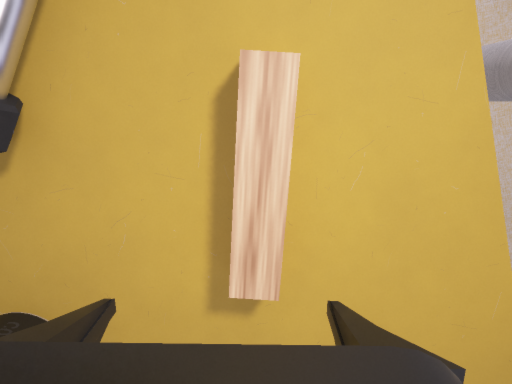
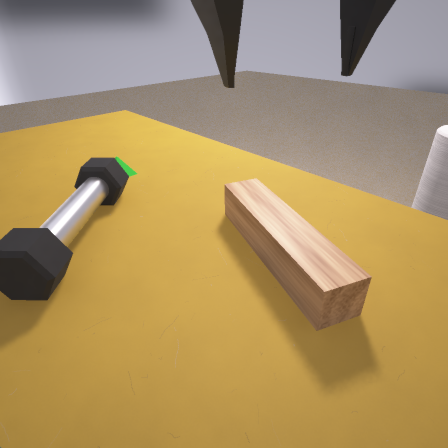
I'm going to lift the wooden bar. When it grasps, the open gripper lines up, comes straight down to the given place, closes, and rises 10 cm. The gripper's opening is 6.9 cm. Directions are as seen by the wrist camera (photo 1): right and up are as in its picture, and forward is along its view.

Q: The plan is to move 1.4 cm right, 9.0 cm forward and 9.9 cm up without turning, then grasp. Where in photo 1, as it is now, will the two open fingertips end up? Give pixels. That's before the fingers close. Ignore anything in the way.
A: (201, 86) and (319, 86)

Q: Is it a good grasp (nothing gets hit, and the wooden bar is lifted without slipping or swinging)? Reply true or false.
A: true

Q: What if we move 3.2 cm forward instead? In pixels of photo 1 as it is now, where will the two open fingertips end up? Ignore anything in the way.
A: (146, 279) and (311, 281)

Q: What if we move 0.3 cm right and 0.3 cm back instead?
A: (122, 307) and (338, 309)

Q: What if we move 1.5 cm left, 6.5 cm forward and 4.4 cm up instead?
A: (137, 179) and (271, 179)

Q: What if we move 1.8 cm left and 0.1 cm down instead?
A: (62, 306) and (272, 308)

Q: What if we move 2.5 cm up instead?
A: (115, 229) and (326, 230)

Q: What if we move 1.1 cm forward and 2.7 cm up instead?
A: (128, 220) and (320, 222)

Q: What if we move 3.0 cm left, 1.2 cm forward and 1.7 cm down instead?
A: (45, 341) and (235, 343)

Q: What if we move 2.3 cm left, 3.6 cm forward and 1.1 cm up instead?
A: (95, 252) and (255, 253)
